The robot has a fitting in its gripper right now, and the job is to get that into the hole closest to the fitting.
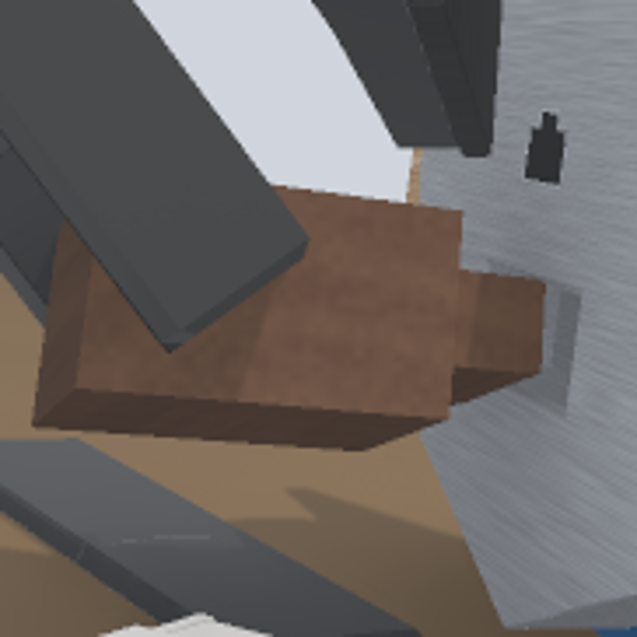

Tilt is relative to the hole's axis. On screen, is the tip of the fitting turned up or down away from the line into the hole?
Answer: down

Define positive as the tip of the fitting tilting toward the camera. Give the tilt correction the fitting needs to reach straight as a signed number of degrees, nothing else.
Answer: -3

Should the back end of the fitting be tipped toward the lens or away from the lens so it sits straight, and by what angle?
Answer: Toward the lens, 3°

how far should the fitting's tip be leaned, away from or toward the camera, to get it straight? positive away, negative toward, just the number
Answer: +3°

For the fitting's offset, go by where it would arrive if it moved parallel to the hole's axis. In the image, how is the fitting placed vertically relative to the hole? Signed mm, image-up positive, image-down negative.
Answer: -2.2 mm

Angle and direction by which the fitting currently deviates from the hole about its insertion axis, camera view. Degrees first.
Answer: 18° counterclockwise

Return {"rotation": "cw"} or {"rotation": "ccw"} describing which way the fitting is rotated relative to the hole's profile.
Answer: {"rotation": "ccw"}
